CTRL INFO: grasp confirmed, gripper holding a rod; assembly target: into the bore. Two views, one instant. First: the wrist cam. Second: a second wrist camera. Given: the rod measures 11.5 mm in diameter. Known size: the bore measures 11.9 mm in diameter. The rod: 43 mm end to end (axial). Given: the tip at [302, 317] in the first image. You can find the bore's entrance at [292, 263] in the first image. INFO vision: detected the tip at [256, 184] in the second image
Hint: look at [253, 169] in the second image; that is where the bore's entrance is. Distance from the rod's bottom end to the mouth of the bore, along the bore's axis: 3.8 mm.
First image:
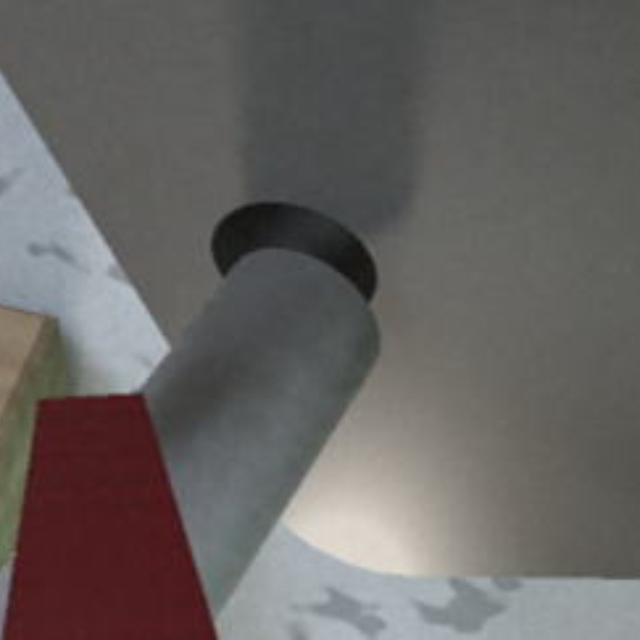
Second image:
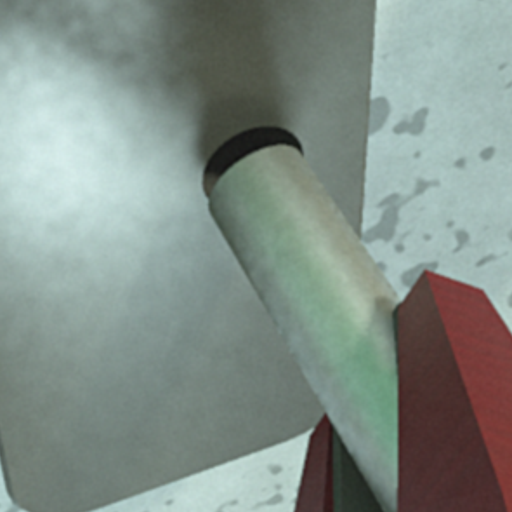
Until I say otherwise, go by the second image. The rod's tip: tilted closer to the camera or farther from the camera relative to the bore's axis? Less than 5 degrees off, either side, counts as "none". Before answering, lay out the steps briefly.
If it were straight, the rod would be seen about 47° from end-on
It's seen about 59° from end-on
Its tail end leans 59 - 47 = 12° farther from the camera, so its tip points closer to the camera
=> closer
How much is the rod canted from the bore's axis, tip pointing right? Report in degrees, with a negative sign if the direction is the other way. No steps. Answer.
-4
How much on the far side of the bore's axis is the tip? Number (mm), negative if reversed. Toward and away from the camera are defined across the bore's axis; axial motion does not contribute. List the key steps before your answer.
The second image: tip at [256, 184], bore at [253, 169]
The first image: tip at [302, 317], bore at [292, 263]
Let g be the gap along the axis, d the offset away from the second image's camera, and s the offset to the right in the second image
s ≈ -0.5 mm
In the second image it looks 1.5 mm out along the axis: 0.72 g + 0.69 d = 1.5
In the first image it looks 3.3 mm out along the axis: 0.75 g - 0.38 d + 0.54 s = 3.3
Solving: g = 3.8 mm, d = -1.8 mm
=> -1.8
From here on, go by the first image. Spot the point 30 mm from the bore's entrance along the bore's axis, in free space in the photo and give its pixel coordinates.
[172, 638]
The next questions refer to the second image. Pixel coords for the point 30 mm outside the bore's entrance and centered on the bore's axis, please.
[367, 388]
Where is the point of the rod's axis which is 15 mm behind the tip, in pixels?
[328, 297]
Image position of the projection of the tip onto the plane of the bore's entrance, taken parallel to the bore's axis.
[244, 161]
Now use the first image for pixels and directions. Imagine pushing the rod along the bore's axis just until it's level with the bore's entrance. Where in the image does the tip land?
[314, 277]
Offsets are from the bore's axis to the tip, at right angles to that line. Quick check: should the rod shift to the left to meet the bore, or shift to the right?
It should shift to the left.
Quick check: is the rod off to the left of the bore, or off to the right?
It's off to the right.
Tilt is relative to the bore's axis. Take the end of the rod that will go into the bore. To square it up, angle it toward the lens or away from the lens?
Toward the lens
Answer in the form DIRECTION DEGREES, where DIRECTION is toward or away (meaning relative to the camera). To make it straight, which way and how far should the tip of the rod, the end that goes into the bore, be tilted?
toward 4
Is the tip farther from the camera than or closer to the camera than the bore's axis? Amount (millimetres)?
0.6 mm farther
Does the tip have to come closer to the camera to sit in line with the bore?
yes
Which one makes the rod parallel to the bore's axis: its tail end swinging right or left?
right
